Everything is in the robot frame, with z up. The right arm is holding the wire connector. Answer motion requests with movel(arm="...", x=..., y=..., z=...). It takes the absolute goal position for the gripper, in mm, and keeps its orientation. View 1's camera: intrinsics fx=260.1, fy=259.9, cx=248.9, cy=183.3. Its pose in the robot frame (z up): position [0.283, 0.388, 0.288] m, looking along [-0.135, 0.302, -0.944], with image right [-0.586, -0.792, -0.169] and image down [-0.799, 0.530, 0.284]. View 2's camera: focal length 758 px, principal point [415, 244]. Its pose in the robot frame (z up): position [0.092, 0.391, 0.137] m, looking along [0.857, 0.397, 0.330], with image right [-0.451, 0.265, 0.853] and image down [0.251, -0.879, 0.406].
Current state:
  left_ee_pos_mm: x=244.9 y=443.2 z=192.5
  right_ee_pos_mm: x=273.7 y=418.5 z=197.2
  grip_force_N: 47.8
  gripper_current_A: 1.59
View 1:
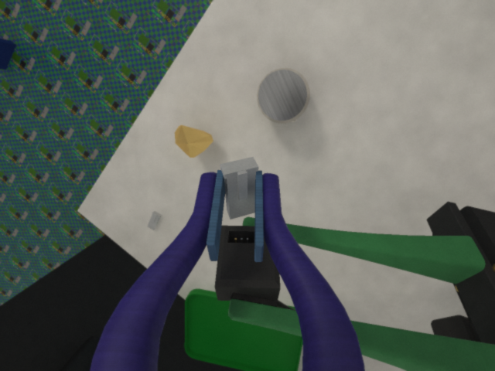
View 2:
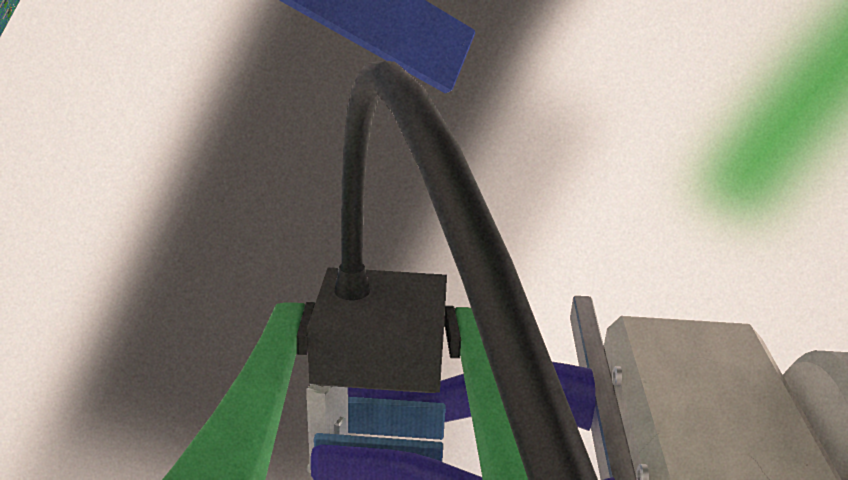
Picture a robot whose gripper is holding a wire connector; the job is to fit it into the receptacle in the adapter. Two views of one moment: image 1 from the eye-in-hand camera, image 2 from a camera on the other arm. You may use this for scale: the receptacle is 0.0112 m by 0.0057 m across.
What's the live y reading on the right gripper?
418.5 mm
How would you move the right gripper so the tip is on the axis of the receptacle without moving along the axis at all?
movel(arm="right", x=270.5, y=419.4, z=202.5)
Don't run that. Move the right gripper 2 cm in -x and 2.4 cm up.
movel(arm="right", x=253.7, y=418.5, z=221.2)
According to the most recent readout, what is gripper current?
1.59 A
